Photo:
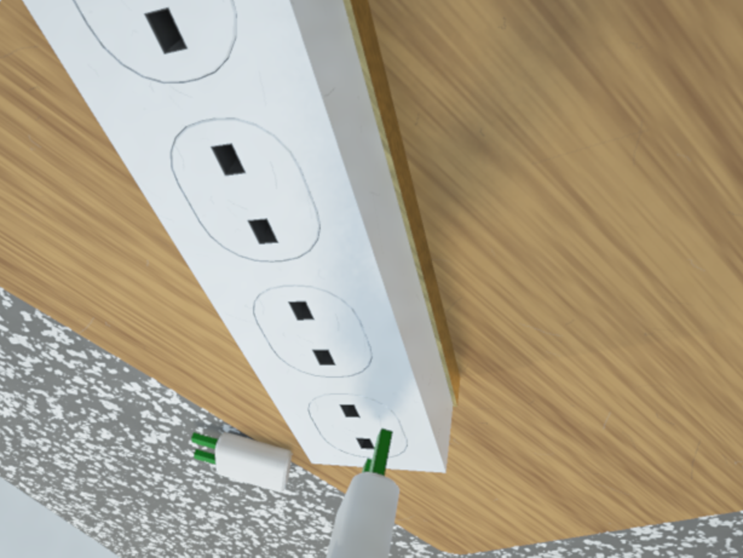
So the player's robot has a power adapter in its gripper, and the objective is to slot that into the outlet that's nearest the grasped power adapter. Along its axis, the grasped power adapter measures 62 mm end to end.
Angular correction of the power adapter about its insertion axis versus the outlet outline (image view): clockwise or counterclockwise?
counterclockwise
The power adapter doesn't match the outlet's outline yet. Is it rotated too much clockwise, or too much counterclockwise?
It's rotated too much clockwise.
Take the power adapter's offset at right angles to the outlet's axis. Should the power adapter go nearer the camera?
No
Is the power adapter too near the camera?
Yes
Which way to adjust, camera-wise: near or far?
Far.
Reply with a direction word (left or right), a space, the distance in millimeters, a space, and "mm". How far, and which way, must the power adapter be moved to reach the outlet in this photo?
left 8 mm
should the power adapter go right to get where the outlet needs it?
no
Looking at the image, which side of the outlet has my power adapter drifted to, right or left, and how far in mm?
Right, 8 mm
